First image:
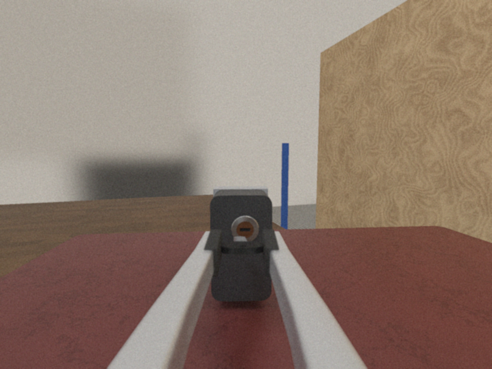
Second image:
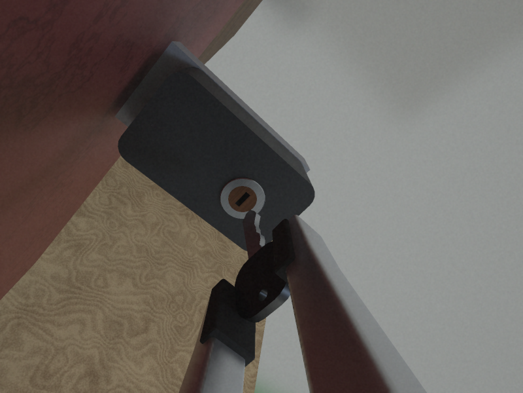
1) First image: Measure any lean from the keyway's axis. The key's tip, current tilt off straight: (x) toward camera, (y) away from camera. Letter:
y

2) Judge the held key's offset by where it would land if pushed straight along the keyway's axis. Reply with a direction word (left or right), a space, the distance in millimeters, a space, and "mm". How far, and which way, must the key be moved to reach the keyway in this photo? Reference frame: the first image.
right 5.0 mm

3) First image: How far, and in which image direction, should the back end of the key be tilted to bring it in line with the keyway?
2.8° to the left
